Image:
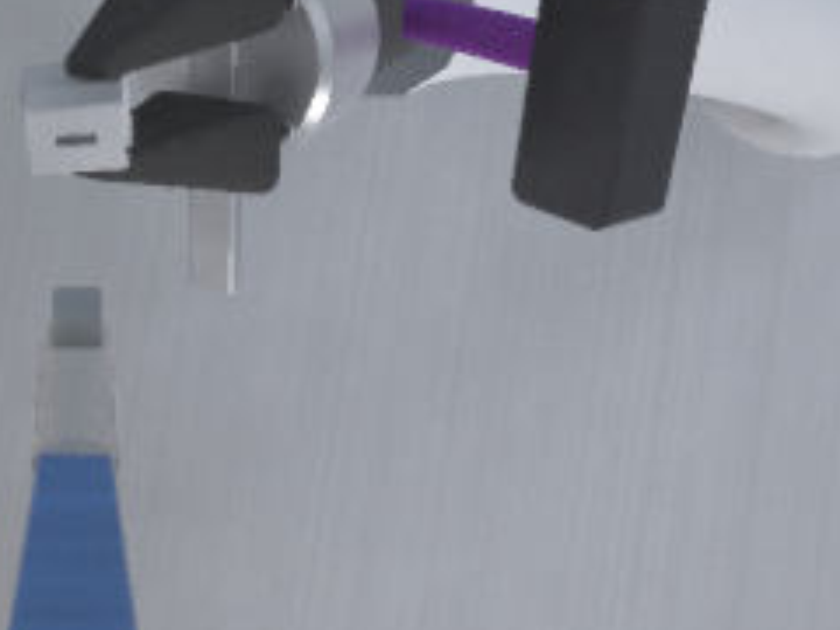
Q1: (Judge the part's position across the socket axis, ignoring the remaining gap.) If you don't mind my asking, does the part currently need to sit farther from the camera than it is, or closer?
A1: closer
